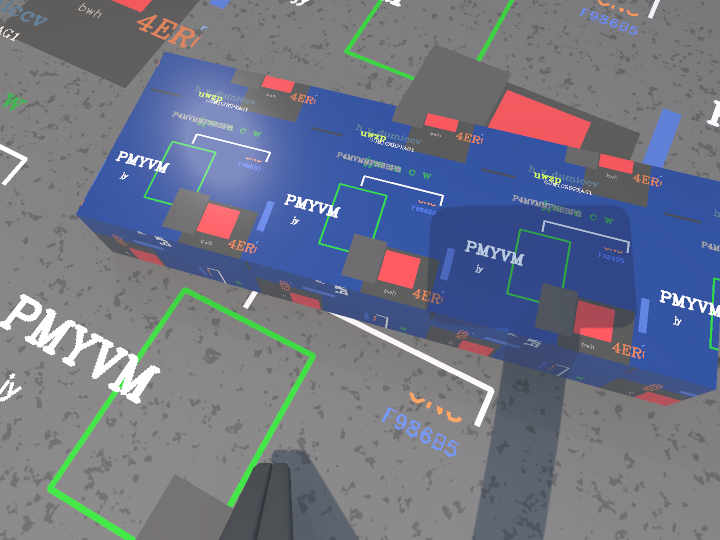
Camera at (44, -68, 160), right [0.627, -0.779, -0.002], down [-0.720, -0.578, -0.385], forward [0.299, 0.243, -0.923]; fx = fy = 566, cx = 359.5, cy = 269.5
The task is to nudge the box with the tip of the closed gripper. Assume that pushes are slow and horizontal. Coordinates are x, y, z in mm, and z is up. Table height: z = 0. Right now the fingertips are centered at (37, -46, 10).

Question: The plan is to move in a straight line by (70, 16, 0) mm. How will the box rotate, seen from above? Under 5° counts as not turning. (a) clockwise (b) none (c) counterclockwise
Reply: b
